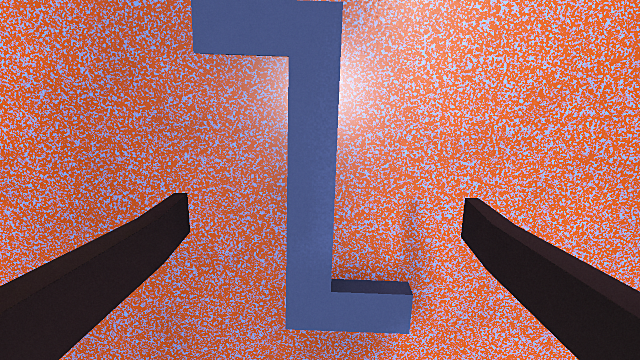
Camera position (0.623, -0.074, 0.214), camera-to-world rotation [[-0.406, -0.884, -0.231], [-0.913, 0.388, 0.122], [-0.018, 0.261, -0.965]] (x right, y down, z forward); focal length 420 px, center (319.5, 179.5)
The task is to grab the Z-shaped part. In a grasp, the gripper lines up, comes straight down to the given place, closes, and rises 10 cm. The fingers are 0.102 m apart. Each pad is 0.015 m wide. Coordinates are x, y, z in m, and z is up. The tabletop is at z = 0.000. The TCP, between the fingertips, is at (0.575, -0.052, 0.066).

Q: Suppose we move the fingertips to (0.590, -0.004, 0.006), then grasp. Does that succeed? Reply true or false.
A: false

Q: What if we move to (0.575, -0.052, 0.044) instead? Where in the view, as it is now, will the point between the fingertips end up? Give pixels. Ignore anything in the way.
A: (325, 197)

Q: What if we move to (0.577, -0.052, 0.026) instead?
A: (323, 180)

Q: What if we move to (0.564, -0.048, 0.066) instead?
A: (325, 243)

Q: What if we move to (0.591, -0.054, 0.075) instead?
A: (310, 180)
